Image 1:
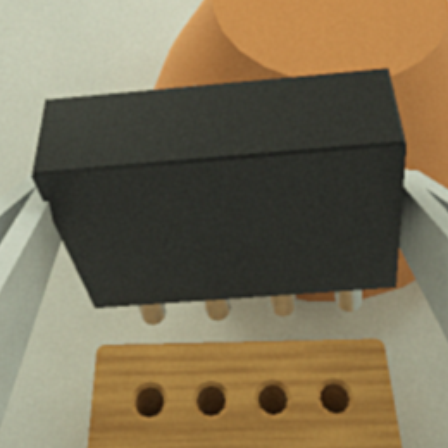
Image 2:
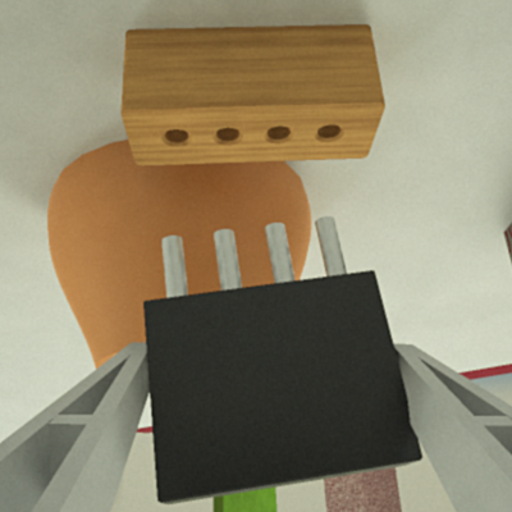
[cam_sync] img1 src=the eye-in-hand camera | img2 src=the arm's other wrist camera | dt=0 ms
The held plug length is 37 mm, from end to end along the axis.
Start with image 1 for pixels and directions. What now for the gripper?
Swing the held plug's tail end 6° right, pivoting on its leading end. Move the held plug 0.0009 m left and 0.0058 m closer to the camera. Then push it straight in.
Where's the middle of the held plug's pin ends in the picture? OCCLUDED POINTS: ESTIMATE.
(250, 306)
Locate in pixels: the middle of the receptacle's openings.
(242, 398)
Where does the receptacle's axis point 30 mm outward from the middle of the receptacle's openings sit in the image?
(242, 285)
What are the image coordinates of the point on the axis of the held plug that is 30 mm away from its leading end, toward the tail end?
(222, 161)
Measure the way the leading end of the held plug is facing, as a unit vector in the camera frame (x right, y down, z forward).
[0.13, 0.72, 0.69]
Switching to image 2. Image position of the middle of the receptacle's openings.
(253, 136)
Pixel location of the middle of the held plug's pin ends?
(249, 230)
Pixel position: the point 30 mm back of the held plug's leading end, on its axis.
(281, 430)
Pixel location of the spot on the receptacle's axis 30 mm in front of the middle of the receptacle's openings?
(264, 320)
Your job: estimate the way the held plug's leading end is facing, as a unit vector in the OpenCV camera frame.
[-0.15, -0.89, 0.43]
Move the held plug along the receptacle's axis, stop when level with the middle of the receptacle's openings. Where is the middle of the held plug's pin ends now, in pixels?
(245, 156)
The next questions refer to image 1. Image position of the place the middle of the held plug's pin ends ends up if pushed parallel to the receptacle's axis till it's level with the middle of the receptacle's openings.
(249, 354)
